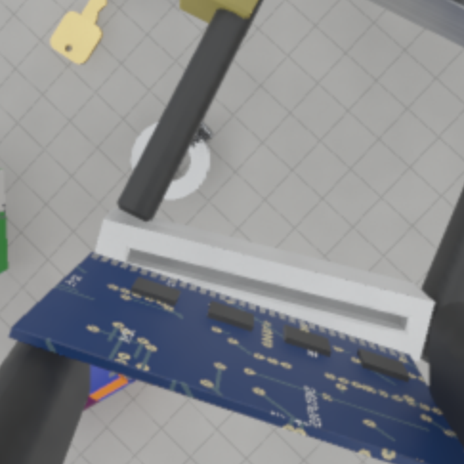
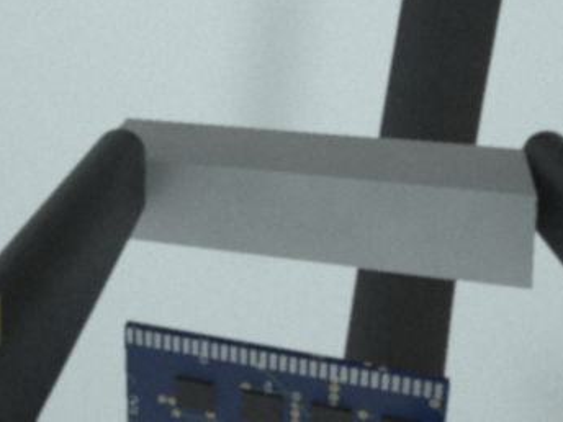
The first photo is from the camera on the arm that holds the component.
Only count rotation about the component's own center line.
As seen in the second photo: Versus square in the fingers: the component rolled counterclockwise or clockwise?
counterclockwise
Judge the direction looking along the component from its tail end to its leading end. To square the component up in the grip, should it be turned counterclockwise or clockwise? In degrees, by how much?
counterclockwise, 17°
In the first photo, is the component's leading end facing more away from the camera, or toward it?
away
